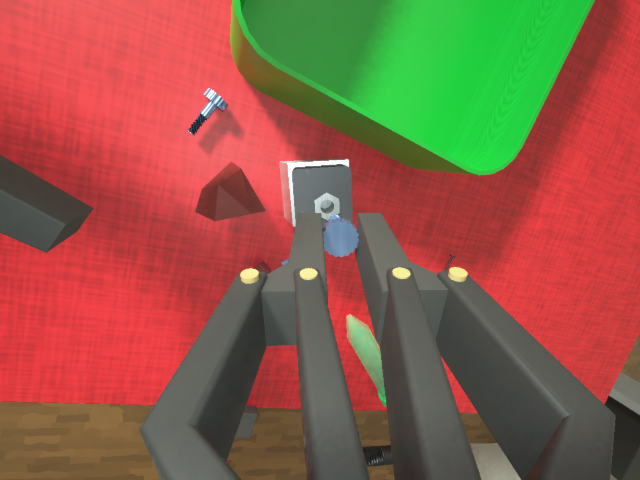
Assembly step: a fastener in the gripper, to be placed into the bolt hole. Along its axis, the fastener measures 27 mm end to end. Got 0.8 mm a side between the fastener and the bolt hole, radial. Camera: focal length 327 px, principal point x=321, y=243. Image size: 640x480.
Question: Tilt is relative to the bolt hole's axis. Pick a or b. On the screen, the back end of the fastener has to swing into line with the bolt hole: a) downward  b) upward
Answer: b
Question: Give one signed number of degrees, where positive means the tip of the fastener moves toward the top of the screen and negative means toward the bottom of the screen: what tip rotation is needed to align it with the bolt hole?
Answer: -3
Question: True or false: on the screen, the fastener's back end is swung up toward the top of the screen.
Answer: False
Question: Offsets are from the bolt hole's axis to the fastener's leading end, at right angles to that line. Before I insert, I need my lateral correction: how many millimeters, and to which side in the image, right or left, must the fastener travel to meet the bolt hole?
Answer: 0.9 mm, left
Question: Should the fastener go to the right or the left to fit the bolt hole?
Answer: It should go to the left.
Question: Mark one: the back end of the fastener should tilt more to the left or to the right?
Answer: right
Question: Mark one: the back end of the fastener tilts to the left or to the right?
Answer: left
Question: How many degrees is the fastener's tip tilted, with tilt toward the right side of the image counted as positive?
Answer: 2°
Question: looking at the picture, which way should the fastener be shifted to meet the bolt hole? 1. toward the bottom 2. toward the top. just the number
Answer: 2
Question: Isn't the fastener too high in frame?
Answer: No
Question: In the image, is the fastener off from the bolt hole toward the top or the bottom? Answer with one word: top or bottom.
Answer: bottom
